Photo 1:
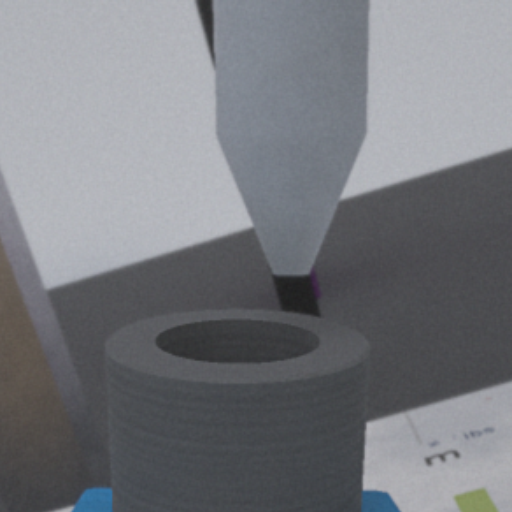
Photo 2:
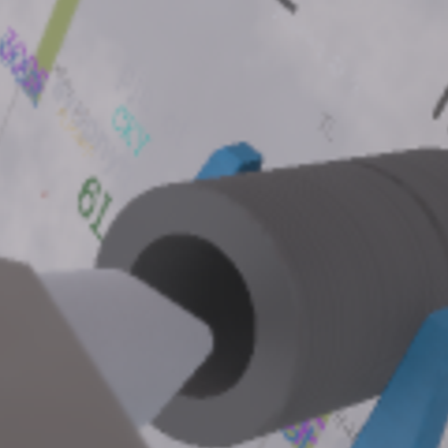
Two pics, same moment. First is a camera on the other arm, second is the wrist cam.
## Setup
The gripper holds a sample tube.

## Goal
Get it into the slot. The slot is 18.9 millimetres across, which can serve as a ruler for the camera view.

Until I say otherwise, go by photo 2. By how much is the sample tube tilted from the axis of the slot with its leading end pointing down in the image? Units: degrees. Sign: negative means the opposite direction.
4
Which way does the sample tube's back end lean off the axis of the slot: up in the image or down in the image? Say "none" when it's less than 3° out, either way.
Up
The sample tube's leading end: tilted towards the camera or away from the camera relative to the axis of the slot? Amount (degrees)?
Away, 3°
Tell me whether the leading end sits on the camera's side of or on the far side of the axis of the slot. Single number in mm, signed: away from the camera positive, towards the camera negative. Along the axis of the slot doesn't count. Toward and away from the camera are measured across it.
-6
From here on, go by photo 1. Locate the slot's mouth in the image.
(237, 340)
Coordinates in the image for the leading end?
(291, 273)
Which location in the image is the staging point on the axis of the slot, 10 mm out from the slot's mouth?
(238, 251)
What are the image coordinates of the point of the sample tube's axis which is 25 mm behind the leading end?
(291, 35)
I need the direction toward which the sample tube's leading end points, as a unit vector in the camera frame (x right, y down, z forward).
[0.02, 0.95, 0.32]
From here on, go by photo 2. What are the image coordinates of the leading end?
(196, 339)
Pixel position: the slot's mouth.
(187, 315)
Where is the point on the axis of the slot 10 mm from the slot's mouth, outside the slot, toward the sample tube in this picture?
(130, 329)
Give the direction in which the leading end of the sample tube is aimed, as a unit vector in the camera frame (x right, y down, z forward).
[0.73, 0.07, 0.69]
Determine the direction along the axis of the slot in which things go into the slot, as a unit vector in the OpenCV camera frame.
[0.75, -0.03, 0.66]
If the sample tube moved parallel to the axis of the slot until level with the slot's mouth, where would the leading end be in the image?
(236, 329)
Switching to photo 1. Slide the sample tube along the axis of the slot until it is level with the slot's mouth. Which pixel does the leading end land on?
(289, 333)
